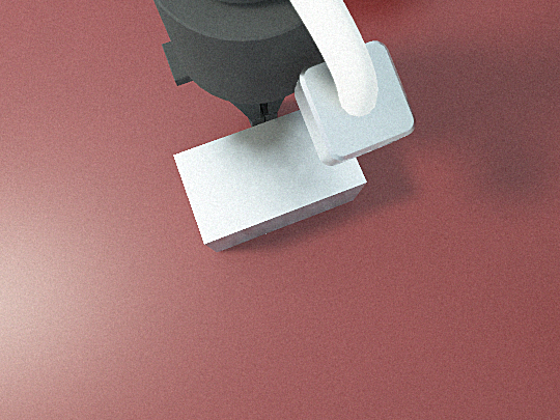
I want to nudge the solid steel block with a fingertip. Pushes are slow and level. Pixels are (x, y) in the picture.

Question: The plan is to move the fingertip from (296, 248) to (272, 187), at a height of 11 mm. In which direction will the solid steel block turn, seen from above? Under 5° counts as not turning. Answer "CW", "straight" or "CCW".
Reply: straight
